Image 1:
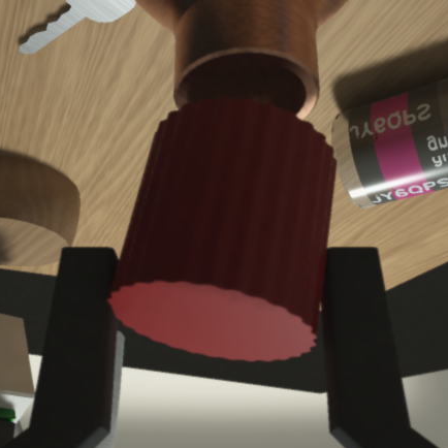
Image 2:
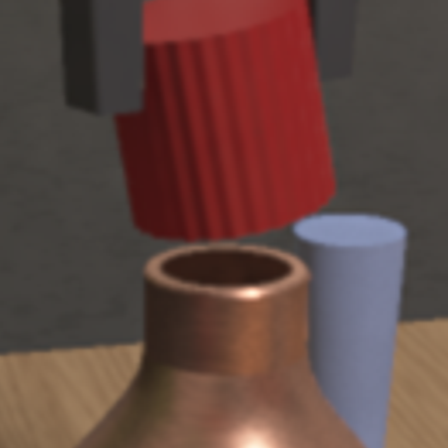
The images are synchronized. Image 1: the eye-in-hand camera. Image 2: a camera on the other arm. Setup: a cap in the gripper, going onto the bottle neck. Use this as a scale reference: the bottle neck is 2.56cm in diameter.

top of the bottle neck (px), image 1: [246, 99]
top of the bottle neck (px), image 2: [226, 267]
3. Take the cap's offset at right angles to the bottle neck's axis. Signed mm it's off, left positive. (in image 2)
-0.9 mm
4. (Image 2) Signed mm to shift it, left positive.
0.9 mm
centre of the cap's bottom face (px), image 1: [244, 159]
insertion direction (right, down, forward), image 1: [0.00, -0.92, 0.38]
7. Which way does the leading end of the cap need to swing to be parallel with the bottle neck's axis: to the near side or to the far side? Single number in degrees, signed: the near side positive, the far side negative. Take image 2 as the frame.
4
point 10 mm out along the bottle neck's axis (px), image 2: [227, 205]
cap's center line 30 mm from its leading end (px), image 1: [211, 322]
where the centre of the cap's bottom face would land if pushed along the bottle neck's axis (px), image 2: [232, 271]
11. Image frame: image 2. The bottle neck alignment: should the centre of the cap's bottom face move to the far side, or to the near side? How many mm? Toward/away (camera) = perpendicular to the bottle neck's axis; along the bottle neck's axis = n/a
far side, 1.9 mm
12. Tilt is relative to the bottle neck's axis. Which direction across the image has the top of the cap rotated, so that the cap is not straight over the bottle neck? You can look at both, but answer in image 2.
Left
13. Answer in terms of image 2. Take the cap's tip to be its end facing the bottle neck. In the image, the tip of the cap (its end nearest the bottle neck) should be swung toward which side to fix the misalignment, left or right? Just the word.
left
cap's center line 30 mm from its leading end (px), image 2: [201, 16]
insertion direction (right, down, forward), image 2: [-0.03, 0.98, 0.17]
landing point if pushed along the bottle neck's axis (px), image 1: [243, 106]
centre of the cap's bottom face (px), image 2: [233, 203]
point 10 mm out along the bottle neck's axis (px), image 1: [247, 148]
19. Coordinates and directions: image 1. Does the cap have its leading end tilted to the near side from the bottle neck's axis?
no
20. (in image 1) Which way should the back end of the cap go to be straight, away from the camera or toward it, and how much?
Away from the camera, 4 degrees.
